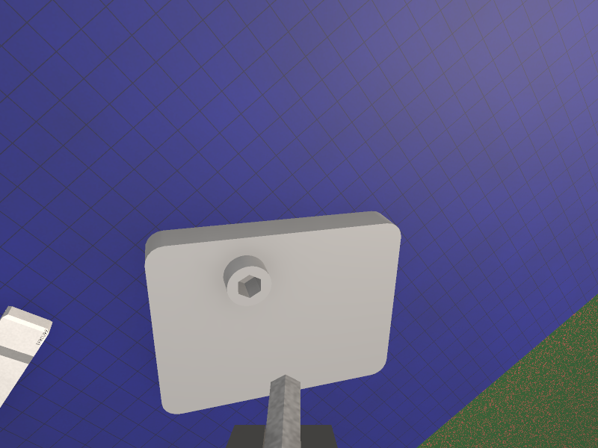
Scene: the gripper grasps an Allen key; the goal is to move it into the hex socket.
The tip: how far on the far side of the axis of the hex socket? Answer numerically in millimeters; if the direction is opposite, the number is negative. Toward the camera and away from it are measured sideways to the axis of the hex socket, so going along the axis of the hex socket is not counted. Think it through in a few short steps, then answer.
Tip at (285, 388), hex socket at (249, 286)
Gap along the axis ≈ 44.5 mm
Pushed straight in, it lands at (250, 296)
Its miss has a component of 9.7 px to the far side
Scale that way ≈ 2.52 px/mm
Offset = 9.7 / 2.52 = 3.8 mm
Answer: 3.8
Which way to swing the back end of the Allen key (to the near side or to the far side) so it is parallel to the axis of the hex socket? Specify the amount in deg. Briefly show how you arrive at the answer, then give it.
Tip at (285, 388)
10 mm back along its center line: (284, 414)
If it were straight, that would be at (297, 418)
The difference has a component of 6.9 px to the near side
At about 3.13 px/mm, that's 6.9 / 3.13 = 2.2 mm
Its back end leans asin(2.2 / 10) = 13° that way, so its tip points to the far side
Answer: far side, 13°
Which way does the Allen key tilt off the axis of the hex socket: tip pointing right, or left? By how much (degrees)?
right, 14°
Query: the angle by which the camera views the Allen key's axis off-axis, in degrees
35°
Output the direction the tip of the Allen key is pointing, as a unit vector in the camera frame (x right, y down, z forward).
[0.00, -0.25, 0.97]
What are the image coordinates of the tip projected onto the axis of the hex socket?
(284, 375)
